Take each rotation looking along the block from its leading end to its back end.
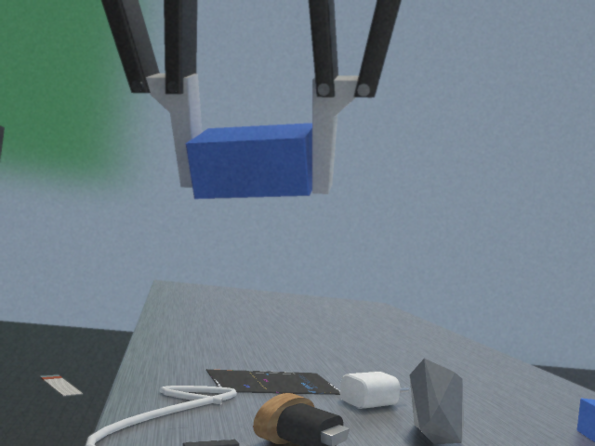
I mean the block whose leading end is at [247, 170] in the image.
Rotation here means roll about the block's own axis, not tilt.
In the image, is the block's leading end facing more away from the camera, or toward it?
Toward
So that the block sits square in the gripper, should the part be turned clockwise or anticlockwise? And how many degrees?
Clockwise, 4.5 deg
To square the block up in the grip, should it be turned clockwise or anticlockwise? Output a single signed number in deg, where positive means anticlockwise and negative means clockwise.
-4.5
